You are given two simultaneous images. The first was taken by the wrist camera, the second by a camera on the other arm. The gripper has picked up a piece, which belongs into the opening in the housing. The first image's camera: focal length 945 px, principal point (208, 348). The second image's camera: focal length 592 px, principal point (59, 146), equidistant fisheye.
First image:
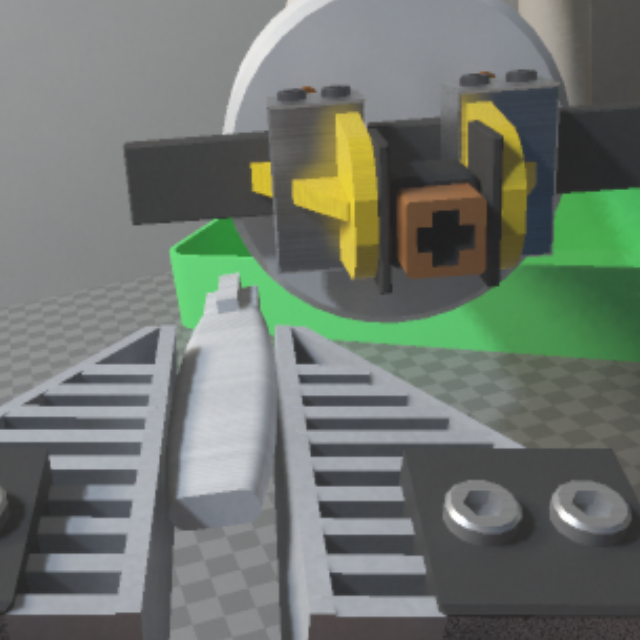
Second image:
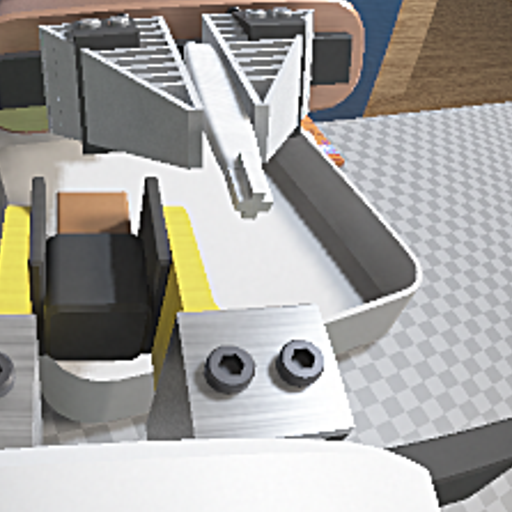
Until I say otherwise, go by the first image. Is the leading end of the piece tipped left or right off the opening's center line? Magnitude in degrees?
0°
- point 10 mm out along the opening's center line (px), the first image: (459, 257)
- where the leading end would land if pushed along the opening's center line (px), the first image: (235, 284)
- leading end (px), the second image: (254, 206)
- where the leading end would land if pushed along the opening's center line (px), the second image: (262, 232)
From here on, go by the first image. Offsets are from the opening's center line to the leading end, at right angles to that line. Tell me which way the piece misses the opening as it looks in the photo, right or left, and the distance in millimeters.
Left, 31.4 millimeters
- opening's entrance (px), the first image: (445, 238)
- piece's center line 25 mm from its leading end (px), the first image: (228, 362)
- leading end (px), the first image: (233, 297)
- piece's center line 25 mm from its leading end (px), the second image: (226, 125)
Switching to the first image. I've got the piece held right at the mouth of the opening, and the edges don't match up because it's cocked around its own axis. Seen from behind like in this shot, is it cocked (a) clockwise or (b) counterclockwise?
b
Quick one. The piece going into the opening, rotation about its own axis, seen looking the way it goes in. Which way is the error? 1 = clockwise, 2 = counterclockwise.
2
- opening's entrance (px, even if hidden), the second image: (90, 216)
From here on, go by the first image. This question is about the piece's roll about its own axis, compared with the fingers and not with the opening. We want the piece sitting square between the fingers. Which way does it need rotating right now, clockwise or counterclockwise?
It needs rotating clockwise, by 10°.
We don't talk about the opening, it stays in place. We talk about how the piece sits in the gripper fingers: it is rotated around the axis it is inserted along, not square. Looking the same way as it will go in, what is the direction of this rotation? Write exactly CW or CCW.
CCW
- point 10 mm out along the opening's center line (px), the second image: (88, 176)
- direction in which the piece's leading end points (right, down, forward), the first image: [0.05, -0.36, 0.93]
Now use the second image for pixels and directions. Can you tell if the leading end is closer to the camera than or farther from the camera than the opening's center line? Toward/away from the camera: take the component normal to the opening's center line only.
farther
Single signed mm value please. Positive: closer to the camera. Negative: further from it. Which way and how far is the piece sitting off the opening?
-13.1
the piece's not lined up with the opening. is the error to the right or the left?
to the right
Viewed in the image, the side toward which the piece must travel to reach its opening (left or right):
Left
